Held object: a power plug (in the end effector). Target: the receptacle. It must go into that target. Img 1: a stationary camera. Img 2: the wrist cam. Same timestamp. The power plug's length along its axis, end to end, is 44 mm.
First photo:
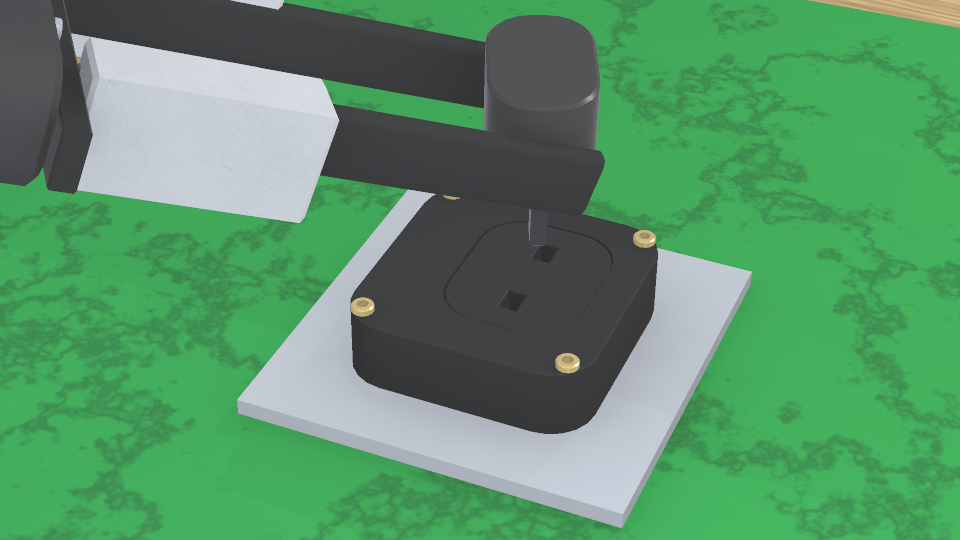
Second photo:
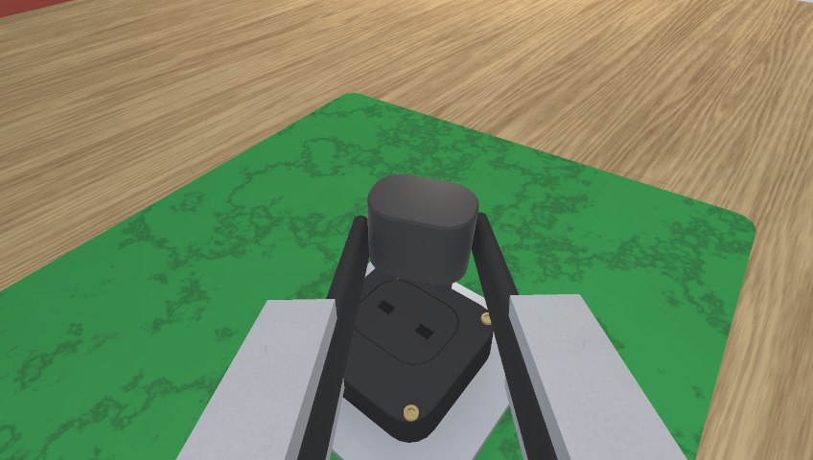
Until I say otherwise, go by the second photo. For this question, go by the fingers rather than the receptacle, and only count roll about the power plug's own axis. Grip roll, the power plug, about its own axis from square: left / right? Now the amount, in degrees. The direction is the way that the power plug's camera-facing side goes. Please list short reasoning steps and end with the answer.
Across its tip, its midline runs from (383, 275) to (451, 290)
Square in the fingers, that would run from (382, 282) to (451, 283)
So it's rolled about 14° left
=> Left, 14°

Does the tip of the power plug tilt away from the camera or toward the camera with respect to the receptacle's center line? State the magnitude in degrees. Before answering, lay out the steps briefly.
If it were straight, the power plug would be seen about 41° from end-on
It's seen about 41° from end-on
Its upper end leans 41 - 41 = 0°
=> 0°

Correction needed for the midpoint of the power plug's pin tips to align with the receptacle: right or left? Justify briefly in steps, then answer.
Tip at (417, 283), receptacle at (404, 318)
Gap along the axis ≈ 24.9 mm
Pushed straight in, it lands at (418, 320)
Its miss has a component of 13.6 px right
Scale that way ≈ 2.24 px/mm
Offset = 13.6 / 2.24 = 6.1 mm
=> Left

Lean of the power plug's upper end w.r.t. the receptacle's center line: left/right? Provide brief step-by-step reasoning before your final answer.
Tip at (417, 283)
30 mm back along its center line: (421, 229)
If it were straight, that would be at (415, 228)
The difference has a component of 5.7 px right
At about 2.74 px/mm, that's 5.7 / 2.74 = 2.1 mm
Its upper end leans asin(2.1 / 30) = 4° that way, so its tip points left
=> Right

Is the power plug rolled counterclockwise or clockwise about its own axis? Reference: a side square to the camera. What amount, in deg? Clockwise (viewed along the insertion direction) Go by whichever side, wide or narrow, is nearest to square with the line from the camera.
Clockwise, 10°

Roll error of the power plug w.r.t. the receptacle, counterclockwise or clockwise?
Counterclockwise

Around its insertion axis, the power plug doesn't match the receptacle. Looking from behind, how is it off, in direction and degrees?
Counter-clockwise by 24°

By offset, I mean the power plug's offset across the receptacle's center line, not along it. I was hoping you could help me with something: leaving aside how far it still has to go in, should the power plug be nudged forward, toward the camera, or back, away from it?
back

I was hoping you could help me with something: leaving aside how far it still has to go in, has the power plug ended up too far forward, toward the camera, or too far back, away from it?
forward

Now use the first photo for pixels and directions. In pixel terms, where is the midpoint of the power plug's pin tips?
(535, 209)

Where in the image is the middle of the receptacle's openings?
(529, 275)

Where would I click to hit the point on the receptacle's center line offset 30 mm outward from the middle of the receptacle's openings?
(531, 177)

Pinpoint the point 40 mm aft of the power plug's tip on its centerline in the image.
(541, 74)

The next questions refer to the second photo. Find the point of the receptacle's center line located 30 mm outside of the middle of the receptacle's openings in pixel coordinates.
(401, 273)

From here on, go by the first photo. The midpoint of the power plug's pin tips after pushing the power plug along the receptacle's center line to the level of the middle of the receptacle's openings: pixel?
(532, 290)

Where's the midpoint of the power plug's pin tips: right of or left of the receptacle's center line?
Right

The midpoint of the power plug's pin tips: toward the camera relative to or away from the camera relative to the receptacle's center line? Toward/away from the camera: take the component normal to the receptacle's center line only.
Toward

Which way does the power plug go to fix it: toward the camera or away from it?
Away from the camera, 6.1 mm.
